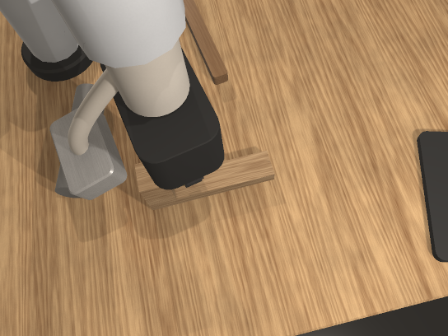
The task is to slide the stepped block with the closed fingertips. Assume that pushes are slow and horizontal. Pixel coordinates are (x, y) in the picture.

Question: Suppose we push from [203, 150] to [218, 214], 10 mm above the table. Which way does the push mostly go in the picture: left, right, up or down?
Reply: down

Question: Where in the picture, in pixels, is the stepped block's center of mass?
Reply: [190, 180]

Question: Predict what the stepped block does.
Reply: It slides, and turns clockwise by about 55° (seen from above).
